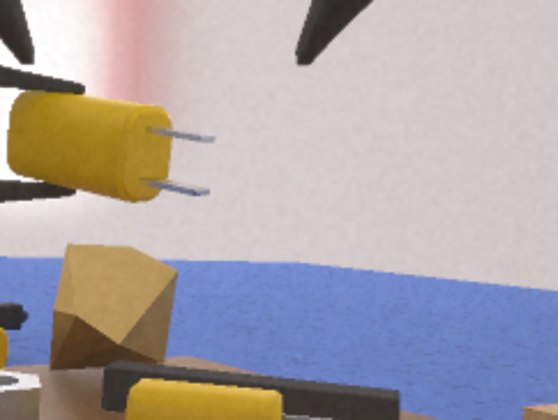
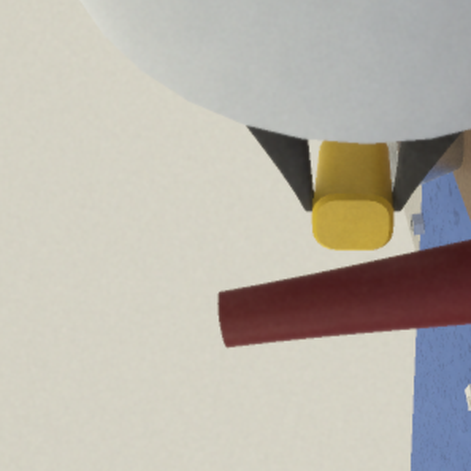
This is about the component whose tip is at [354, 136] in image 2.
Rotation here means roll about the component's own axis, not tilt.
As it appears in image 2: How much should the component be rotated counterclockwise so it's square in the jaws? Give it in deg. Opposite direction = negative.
0.0
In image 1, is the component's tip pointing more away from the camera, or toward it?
toward
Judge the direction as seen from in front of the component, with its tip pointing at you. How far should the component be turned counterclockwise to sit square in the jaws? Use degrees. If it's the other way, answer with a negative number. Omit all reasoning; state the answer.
0.0
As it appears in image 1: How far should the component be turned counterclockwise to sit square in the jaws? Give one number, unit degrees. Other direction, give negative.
0.0
